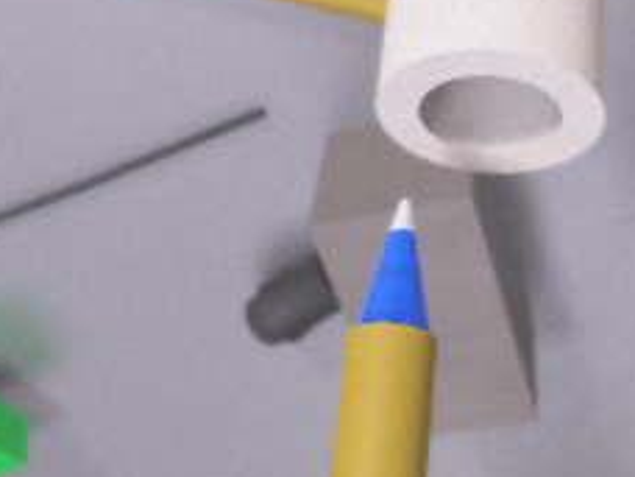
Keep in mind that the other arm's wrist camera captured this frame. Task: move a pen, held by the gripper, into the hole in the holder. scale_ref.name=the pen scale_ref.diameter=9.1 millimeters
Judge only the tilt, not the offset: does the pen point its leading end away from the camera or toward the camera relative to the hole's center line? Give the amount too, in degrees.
toward, 0.2°
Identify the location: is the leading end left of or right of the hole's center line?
left
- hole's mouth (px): (489, 116)
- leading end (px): (406, 201)
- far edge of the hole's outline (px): (484, 152)
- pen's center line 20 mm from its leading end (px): (387, 384)
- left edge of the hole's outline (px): (417, 110)
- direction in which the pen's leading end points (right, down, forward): [0.06, -0.90, 0.44]
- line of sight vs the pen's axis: 62.8°
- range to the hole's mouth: 12.2 cm
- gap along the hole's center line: 1.12 cm
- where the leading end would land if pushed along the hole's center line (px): (415, 110)
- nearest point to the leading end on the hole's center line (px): (483, 207)
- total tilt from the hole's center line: 0.3°
